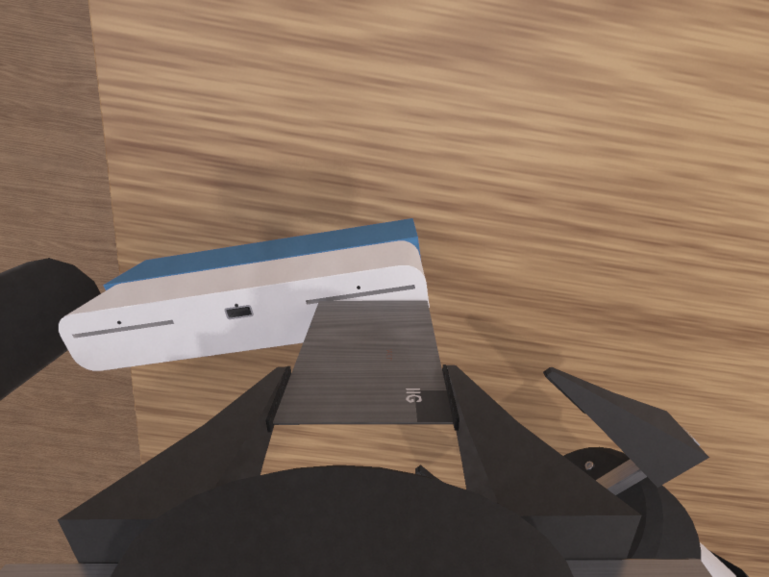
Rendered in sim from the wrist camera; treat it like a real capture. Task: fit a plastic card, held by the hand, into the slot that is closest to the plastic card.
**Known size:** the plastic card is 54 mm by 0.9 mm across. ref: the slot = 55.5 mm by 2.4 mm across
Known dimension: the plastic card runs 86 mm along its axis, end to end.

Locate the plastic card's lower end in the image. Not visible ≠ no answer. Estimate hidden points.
(373, 301)

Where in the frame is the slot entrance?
(360, 294)

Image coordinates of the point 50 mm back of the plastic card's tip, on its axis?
(368, 357)

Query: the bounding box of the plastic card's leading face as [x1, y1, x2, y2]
[321, 300, 424, 302]

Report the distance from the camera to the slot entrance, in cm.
19.8 cm

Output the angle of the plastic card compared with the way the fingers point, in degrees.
1°

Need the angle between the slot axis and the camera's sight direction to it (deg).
24°

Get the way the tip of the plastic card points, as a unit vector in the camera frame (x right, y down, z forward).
[0.01, -0.40, 0.92]

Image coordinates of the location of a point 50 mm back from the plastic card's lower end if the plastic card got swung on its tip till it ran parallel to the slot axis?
(369, 356)

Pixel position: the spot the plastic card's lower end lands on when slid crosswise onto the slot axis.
(359, 296)

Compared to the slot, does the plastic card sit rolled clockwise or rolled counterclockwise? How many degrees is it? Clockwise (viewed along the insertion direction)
clockwise, 8°

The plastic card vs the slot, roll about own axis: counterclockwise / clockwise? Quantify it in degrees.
clockwise, 8°

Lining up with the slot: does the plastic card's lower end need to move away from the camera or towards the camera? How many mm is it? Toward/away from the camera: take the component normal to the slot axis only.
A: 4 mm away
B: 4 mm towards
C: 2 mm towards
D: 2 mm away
C
